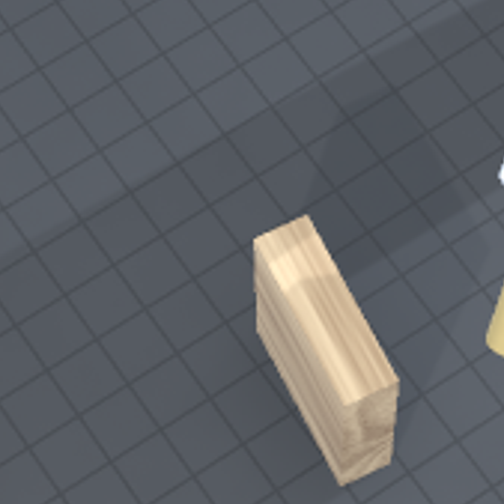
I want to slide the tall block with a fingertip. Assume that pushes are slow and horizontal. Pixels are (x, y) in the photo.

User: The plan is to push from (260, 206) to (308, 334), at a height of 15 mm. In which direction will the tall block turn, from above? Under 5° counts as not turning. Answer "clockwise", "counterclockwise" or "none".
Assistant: none
